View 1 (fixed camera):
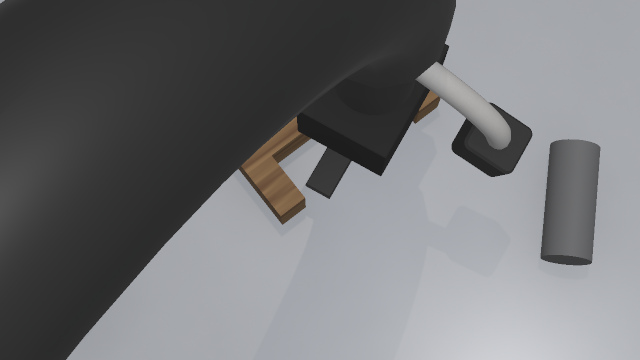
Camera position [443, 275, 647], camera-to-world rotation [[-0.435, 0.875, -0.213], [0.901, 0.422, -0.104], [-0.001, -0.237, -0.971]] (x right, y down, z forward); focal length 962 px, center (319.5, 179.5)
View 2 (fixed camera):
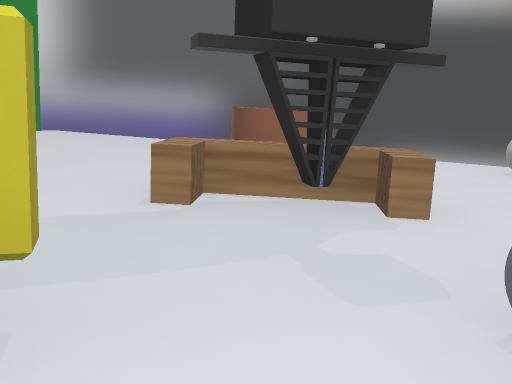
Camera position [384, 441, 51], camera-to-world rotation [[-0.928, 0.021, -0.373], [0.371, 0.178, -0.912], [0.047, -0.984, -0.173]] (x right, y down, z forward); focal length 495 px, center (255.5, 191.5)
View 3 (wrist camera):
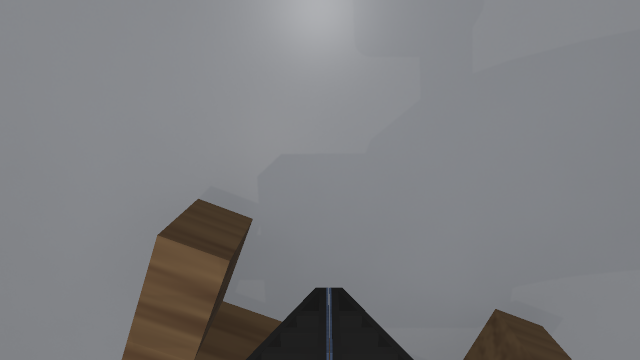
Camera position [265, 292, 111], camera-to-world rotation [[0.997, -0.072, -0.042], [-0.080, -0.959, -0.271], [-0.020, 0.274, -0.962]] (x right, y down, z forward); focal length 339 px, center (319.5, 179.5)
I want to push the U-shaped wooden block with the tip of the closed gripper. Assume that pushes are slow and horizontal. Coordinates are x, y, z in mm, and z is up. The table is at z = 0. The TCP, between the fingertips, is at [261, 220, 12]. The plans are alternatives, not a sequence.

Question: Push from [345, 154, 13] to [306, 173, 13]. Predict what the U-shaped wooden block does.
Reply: It slides along with almost no turn.

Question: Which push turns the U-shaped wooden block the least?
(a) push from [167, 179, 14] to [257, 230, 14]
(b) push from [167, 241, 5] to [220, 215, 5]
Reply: (b)

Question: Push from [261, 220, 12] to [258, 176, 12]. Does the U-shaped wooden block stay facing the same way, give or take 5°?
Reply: No.

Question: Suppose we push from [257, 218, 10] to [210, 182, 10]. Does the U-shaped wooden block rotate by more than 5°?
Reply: Yes.

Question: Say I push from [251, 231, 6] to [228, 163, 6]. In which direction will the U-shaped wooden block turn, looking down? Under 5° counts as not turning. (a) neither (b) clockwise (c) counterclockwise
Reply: c

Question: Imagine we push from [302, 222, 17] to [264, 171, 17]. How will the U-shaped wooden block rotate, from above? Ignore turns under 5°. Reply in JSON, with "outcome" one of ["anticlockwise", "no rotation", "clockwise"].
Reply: {"outcome": "clockwise"}

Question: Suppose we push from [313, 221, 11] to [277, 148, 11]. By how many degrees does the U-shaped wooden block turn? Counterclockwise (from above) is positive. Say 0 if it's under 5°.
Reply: -29

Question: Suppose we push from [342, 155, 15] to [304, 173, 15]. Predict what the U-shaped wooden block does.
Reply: It slides along with almost no turn.

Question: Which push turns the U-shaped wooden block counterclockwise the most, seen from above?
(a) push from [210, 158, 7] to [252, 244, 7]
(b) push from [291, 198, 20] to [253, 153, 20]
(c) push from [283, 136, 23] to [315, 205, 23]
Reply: (c)
